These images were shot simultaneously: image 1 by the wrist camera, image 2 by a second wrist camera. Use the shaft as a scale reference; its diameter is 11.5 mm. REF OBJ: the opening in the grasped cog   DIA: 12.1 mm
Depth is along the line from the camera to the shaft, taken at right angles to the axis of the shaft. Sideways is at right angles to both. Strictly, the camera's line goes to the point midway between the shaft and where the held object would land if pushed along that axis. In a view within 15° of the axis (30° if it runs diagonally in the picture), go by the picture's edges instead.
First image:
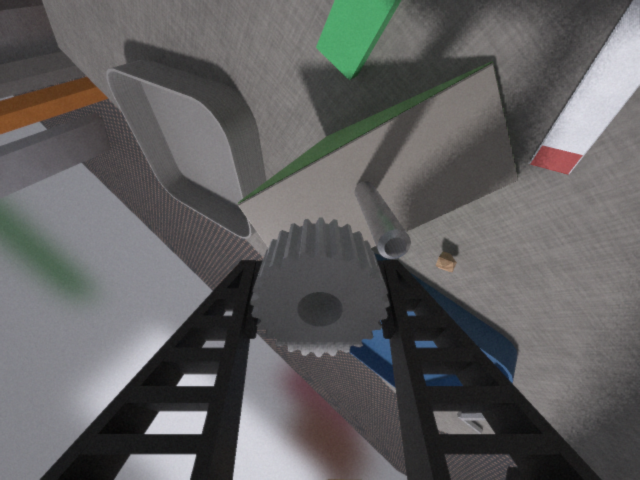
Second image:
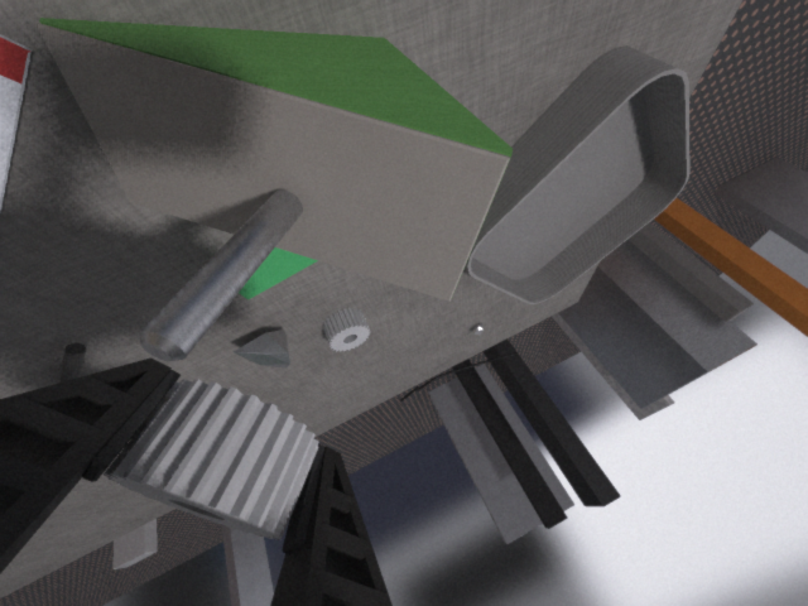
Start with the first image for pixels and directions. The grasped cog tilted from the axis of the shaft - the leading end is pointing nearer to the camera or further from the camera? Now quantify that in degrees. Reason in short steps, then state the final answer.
If it were straight, the grasped cog would be seen about 33° from end-on
It's seen about 34° from end-on
Its tail end leans 34 - 33 = 1° further from the camera, so its leading end points nearer to the camera
Final answer: 1° nearer
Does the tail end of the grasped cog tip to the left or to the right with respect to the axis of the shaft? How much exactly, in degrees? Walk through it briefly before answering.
Leading end at (319, 268)
10 mm back along its center line: (319, 288)
If it were straight, that would be at (319, 287)
The difference has a component of 0.4 px to the left
At about 3.36 px/mm, that's 0.4 / 3.36 = 0.1 mm
Its tail end leans asin(0.1 / 10) = 1° that way, so its leading end points to the right
Final answer: 1° left
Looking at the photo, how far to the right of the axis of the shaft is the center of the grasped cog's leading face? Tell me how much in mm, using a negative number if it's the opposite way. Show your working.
Leading end at (319, 268), shaft at (395, 247)
Gap along the axis ≈ 5.7 mm
Pushed straight on, it lands at (319, 259)
Its miss has a component of 76.7 px to the left
Scale that way ≈ 2.94 px/mm
Offset = 76.7 / 2.94 = 26.1 mm
Final answer: -26.1
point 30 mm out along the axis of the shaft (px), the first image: (428, 307)
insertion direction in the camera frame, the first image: [0.00, -0.44, 0.90]
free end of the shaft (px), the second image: (156, 352)
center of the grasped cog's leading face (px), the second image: (247, 420)
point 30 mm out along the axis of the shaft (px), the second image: (36, 488)
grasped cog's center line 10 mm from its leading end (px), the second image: (222, 463)
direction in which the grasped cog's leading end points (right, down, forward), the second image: [0.24, -0.71, 0.66]
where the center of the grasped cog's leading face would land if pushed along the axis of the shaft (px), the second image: (259, 399)
